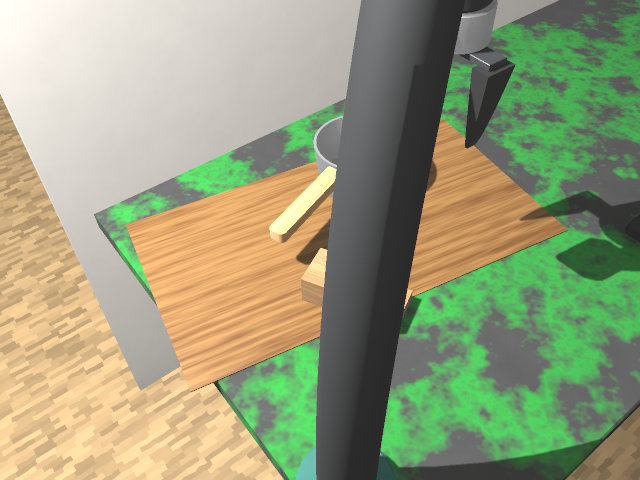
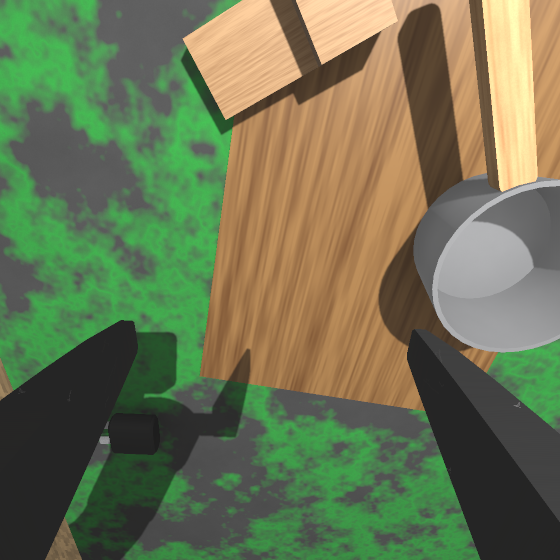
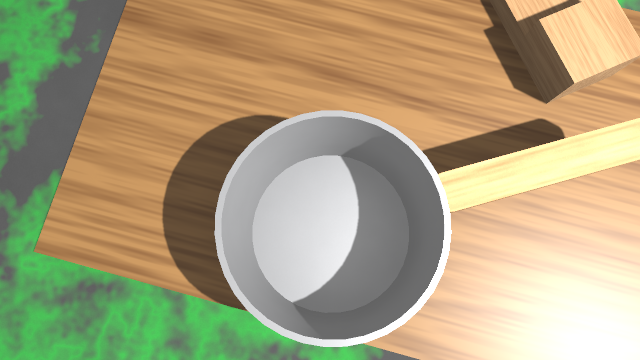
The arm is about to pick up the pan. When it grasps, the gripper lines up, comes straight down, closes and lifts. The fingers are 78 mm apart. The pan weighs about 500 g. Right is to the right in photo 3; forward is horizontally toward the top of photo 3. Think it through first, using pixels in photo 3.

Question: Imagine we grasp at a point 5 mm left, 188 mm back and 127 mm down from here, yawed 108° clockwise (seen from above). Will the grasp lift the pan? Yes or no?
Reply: Open fingertips: (364, 242) and (511, 306)
Their height above the table: 73 mm
Way in: clear.
Between the pads: nothing. They close 8 mm short of it.
Answer: No
